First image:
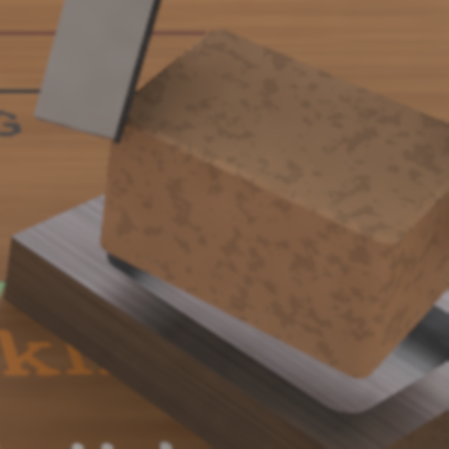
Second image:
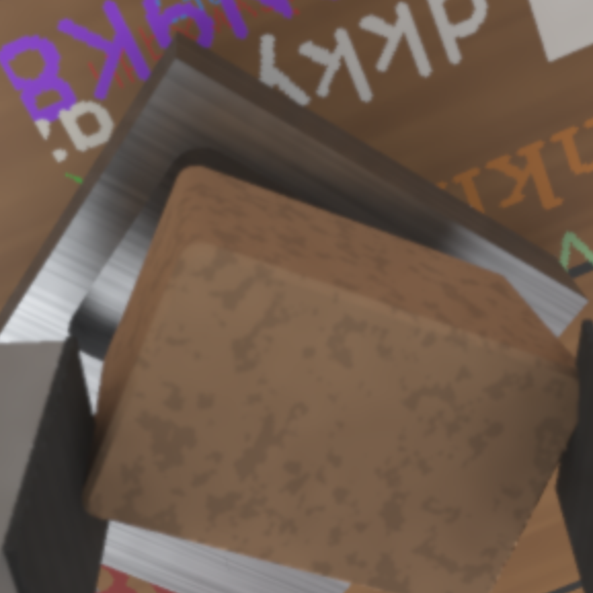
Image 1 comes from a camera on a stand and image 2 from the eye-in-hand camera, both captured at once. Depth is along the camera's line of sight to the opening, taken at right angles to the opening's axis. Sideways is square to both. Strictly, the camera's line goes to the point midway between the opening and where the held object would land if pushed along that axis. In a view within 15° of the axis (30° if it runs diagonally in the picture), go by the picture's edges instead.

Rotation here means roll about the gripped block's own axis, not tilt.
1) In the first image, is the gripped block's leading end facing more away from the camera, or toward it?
away

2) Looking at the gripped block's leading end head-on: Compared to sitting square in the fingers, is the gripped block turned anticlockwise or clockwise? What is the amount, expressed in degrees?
anticlockwise, 25.0°

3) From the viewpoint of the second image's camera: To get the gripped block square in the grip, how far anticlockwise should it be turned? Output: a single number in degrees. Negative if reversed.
25.0
